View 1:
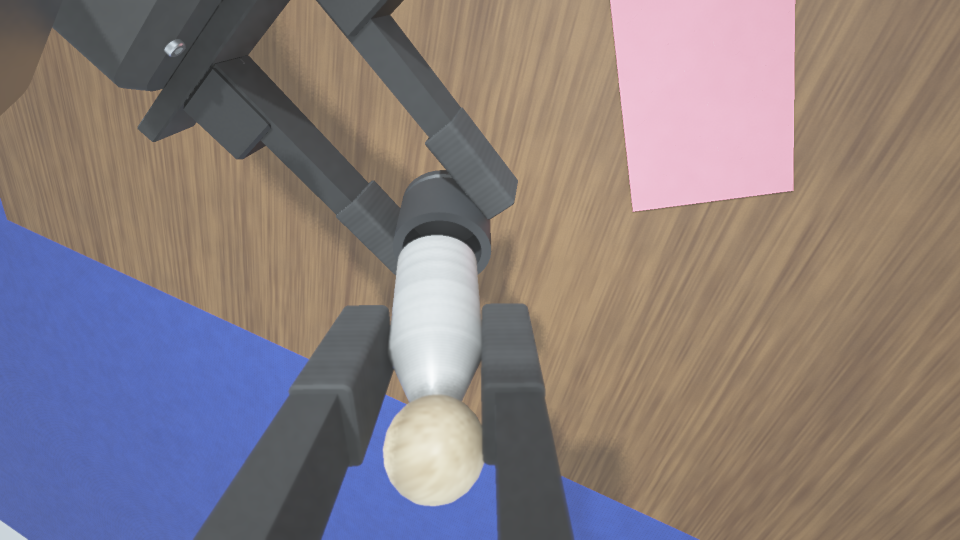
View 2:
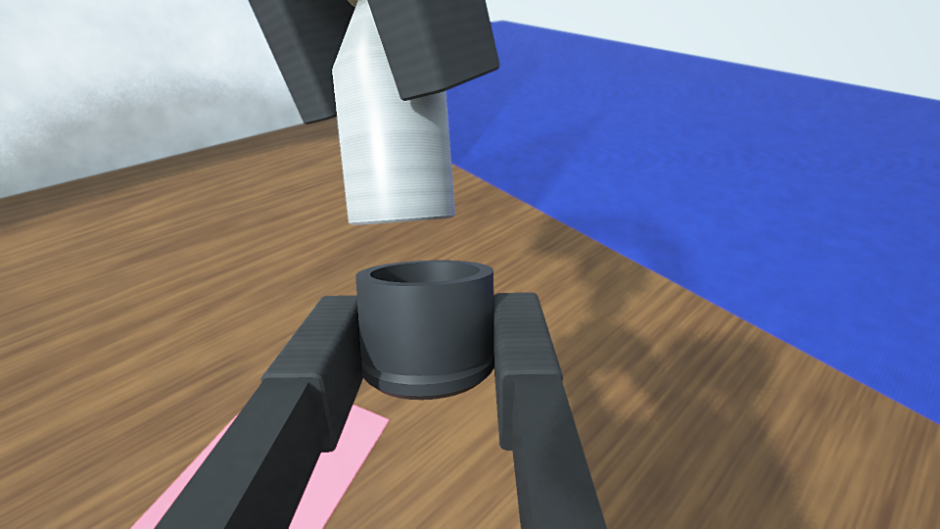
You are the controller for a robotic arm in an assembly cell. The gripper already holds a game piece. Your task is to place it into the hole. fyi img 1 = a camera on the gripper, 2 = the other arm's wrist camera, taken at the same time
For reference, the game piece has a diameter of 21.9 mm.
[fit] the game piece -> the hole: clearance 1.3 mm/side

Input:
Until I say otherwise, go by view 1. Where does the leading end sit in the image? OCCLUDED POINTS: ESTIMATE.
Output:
x=437, y=263

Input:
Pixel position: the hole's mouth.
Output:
x=442, y=251

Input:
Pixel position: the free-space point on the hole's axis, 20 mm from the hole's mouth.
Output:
x=437, y=300

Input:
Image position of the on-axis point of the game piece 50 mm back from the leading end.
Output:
x=435, y=443

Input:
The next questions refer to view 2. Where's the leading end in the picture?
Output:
x=403, y=221

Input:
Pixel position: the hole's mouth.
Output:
x=425, y=270

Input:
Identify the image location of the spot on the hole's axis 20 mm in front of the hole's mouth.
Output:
x=422, y=180

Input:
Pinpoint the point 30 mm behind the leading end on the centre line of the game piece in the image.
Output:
x=389, y=71

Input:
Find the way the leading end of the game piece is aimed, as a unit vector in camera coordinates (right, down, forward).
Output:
[0.07, 0.99, 0.12]

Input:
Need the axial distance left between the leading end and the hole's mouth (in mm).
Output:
11.6 mm

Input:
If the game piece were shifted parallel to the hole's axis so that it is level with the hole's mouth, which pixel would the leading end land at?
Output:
x=405, y=275

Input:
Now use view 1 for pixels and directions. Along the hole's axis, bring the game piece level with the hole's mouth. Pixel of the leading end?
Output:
x=440, y=236

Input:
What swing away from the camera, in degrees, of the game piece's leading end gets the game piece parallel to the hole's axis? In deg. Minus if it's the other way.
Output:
-1

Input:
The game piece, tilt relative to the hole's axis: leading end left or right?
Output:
Left

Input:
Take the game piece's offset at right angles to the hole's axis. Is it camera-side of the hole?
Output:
Yes.

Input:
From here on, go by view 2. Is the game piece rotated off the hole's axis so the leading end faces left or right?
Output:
Right

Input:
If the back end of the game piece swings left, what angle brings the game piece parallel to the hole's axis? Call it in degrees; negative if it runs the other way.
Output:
-3
